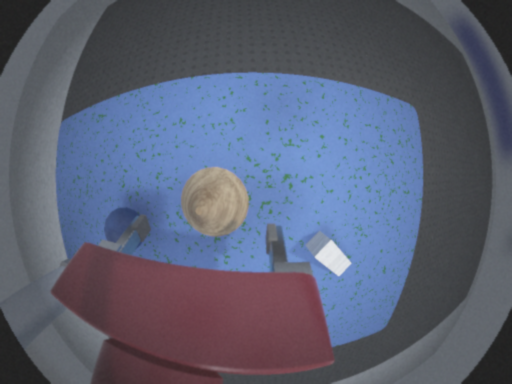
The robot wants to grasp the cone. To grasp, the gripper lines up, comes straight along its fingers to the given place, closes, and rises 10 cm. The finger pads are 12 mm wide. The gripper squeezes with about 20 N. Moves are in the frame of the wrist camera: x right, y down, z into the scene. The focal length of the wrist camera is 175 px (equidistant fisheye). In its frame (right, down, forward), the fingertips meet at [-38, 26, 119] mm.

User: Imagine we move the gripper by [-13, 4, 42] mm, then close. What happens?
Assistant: It slips out of the fingers as they lift.
